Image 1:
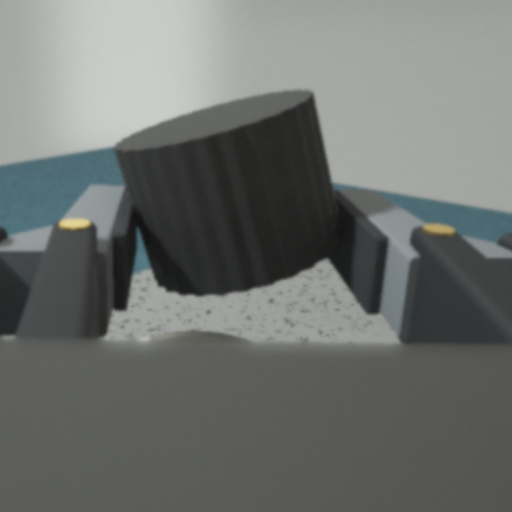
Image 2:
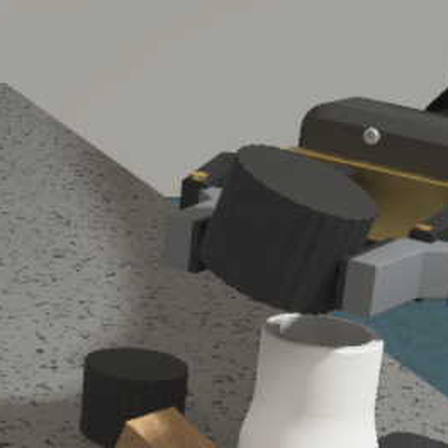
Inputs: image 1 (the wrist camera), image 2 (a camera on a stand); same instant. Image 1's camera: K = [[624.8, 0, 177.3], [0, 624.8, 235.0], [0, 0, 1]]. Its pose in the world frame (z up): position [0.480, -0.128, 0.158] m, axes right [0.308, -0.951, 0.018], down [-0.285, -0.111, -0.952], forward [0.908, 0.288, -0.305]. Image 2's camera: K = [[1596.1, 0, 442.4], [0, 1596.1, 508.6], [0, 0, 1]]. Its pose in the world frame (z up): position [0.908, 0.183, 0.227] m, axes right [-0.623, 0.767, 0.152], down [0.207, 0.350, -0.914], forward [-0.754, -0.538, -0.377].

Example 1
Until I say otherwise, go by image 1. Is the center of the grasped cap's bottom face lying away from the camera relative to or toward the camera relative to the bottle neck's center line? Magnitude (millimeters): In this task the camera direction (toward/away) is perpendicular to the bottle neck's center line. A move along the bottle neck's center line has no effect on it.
Away, 19 mm
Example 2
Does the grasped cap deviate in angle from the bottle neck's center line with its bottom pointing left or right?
Right
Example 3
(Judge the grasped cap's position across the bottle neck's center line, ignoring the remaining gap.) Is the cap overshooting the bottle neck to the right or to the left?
right
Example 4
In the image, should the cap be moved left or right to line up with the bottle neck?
Left
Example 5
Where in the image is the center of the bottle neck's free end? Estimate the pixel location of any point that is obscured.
(198, 369)
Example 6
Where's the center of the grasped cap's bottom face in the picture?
(246, 252)
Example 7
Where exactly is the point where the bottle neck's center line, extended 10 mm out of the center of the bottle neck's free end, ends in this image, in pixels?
(200, 321)
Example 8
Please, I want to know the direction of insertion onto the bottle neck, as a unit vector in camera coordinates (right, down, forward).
[-0.02, 0.95, 0.30]
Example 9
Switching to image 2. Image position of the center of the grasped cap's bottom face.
(268, 276)
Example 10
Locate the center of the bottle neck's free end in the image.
(323, 331)
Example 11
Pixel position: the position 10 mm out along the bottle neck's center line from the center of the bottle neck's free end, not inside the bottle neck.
(327, 296)
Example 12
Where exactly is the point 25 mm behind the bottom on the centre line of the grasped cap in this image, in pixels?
(303, 193)
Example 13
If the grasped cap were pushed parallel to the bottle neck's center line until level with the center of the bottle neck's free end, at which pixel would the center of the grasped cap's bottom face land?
(261, 336)
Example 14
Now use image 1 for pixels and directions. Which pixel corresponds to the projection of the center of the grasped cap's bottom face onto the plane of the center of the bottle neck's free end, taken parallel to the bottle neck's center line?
(242, 326)
